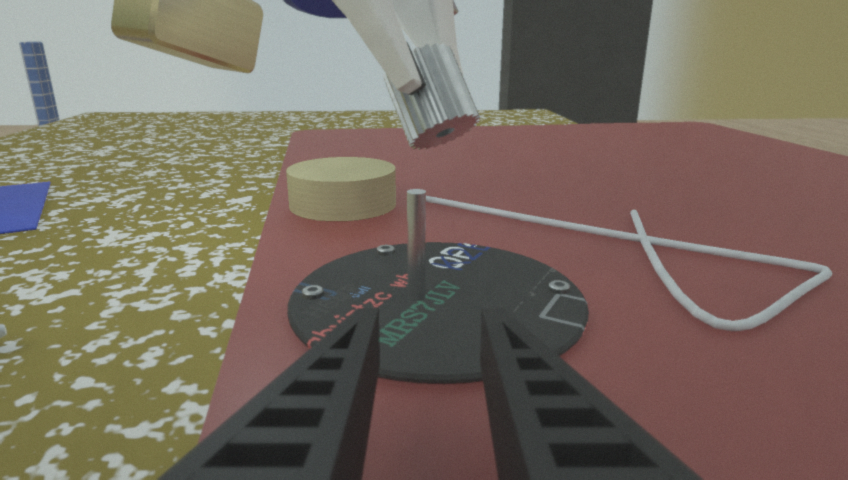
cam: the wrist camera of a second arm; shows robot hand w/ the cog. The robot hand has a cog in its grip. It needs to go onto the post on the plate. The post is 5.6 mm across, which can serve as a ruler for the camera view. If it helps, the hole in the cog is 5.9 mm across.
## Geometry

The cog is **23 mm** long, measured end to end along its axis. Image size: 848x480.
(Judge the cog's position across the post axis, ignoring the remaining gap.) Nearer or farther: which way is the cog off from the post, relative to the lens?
Farther

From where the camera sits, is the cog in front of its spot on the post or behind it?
behind

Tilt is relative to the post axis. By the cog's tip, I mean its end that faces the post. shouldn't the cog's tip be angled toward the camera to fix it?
no

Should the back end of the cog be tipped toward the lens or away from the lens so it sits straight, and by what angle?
Toward the lens, 28.4°

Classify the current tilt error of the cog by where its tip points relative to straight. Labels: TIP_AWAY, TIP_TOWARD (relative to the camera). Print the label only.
TIP_TOWARD

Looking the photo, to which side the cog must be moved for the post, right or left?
Left

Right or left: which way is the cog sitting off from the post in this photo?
right

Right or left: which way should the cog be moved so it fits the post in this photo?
left

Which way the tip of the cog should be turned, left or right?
It should be turned to the left.

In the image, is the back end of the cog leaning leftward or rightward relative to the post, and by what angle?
Leftward, 21.6°
